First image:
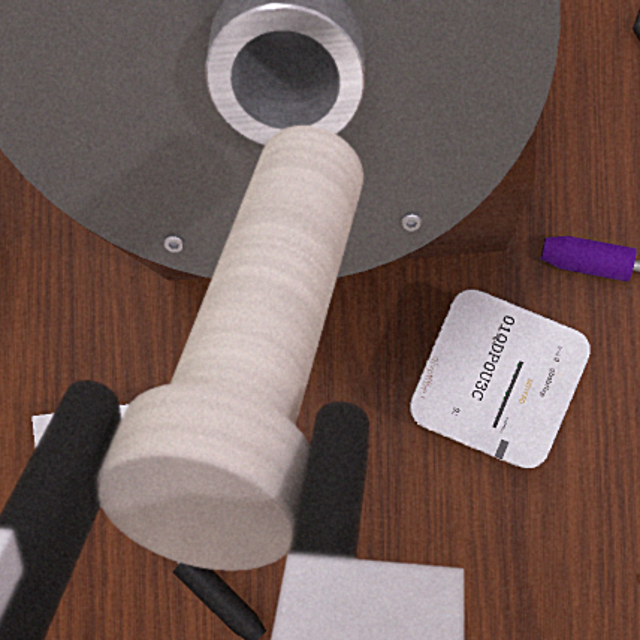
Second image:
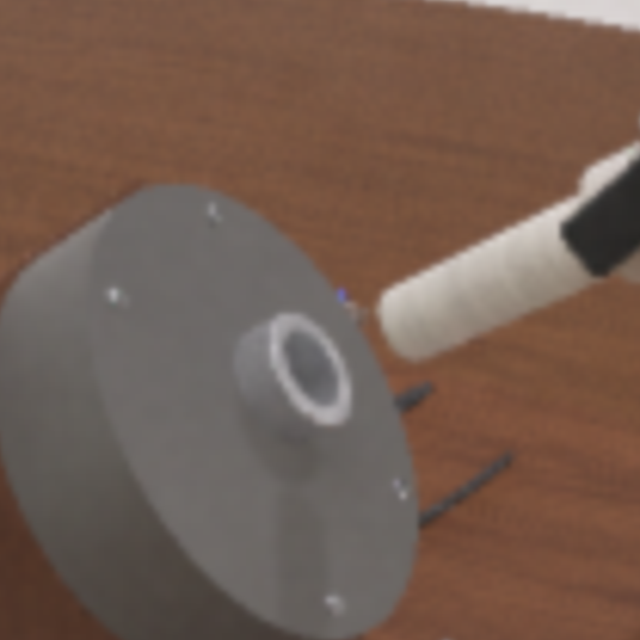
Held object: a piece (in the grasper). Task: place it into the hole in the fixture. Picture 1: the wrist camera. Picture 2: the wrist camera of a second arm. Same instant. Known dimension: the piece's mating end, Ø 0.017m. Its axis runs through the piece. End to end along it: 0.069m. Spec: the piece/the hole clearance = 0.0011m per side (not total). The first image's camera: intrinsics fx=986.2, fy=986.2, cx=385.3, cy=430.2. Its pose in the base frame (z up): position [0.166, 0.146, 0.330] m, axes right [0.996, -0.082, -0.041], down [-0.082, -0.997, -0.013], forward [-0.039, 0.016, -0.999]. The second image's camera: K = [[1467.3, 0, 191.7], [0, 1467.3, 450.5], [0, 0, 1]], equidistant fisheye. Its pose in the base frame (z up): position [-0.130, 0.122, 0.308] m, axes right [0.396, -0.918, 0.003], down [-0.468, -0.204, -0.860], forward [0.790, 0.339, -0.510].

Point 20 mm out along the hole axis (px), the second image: [382, 330]
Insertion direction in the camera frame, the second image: [-0.72, 0.38, 0.58]
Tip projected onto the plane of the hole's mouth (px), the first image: [313, 91]
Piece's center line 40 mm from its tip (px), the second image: [548, 257]
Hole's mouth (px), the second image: [312, 368]
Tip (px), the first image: [312, 171]
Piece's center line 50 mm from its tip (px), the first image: [234, 400]
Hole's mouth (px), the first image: [285, 82]
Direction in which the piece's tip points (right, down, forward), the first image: [0.16, -0.77, 0.62]
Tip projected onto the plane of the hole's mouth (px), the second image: [324, 368]
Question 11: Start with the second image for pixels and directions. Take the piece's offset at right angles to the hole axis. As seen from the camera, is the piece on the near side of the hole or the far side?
far
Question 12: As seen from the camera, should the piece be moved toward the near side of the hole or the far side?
near
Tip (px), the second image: [407, 324]
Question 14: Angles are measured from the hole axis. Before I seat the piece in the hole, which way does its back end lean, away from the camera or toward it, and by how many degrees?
Toward the camera, by 11 degrees.
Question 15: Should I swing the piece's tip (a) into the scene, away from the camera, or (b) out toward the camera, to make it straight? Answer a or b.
b
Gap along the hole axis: 23 mm
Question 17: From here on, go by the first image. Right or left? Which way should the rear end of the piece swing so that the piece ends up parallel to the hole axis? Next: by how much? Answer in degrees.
Right, 11°
